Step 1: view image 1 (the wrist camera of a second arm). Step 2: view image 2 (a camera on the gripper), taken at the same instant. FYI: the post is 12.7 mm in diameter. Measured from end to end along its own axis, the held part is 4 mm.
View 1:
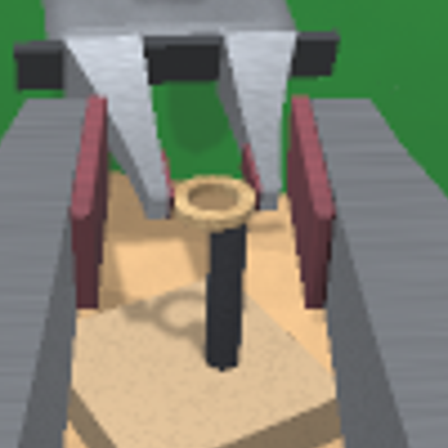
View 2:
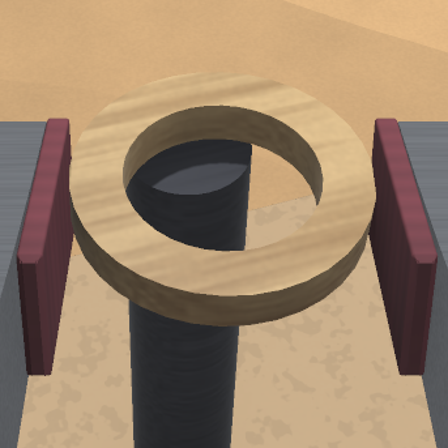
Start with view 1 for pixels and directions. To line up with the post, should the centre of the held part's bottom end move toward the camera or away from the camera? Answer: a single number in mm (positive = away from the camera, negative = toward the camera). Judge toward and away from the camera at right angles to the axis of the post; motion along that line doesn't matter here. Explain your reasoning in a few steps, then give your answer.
View 1: bottom at [213, 208], post at [228, 226]
View 2: bottom at [220, 207], post at [187, 147]
Let g be the gap along the axis, d the offset away from view 1's camera, and s the offset to the right in view 1
s ≈ -5.0 mm
In view 1 it looks 5.8 mm out along the axis: 0.84 g + 0.54 d = 5.8
In view 2 it looks -5.5 mm out along the axis: 0.7 g - 0.69 d + 0.16 s = -5.5
Solving: g = 1.5 mm, d = 8.4 mm
Answer: -8.4

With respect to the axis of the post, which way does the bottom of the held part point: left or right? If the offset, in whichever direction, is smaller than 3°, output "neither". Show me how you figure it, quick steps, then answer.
Bottom at [213, 208]
10 mm back along its center line: [213, 182]
If it were straight, that would be at [214, 182]
The difference has a component of 0.7 px left
At about 3.08 px/mm, that's 0.7 / 3.08 = 0.2 mm
Its tail end leans asin(0.2 / 10) = 1° that way, so its bottom points right
Answer: neither
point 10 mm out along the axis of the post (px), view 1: [229, 200]
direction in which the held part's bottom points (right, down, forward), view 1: [0.01, 0.88, 0.47]
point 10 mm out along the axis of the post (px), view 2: [188, 70]
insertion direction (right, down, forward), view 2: [-0.02, 0.69, 0.72]
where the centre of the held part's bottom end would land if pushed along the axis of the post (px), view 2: [219, 218]
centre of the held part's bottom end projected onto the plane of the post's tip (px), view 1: [213, 212]
